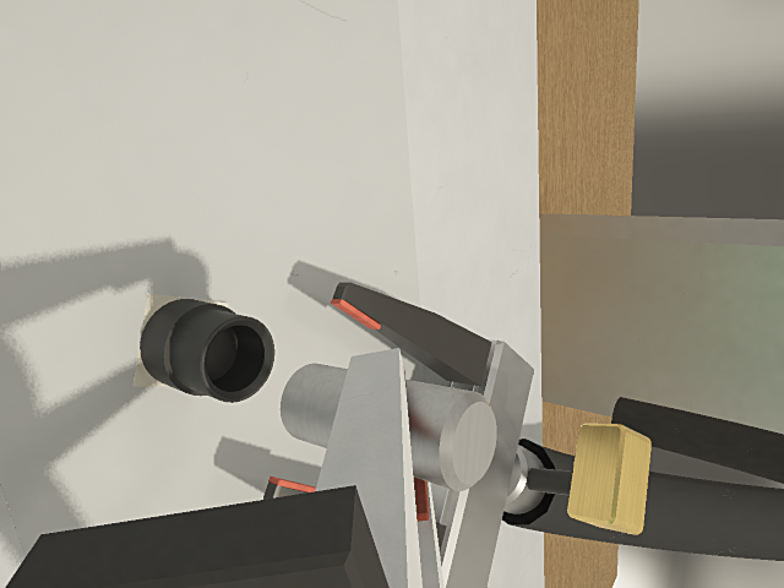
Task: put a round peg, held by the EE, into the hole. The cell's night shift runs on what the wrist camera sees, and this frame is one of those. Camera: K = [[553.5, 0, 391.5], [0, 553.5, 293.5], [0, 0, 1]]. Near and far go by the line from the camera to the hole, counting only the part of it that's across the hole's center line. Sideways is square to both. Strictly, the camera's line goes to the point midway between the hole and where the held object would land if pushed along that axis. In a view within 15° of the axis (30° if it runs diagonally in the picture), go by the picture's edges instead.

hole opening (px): (240, 359)
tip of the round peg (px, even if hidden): (306, 400)
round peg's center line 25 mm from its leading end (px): (367, 415)
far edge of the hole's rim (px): (265, 368)
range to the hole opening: 19.7 cm
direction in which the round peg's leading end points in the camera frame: [-0.75, -0.04, 0.66]
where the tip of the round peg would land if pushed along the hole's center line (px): (235, 375)
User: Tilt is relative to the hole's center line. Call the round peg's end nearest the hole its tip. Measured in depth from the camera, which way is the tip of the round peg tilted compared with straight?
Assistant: Away from the camera
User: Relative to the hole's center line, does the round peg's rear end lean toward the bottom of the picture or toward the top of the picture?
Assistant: up
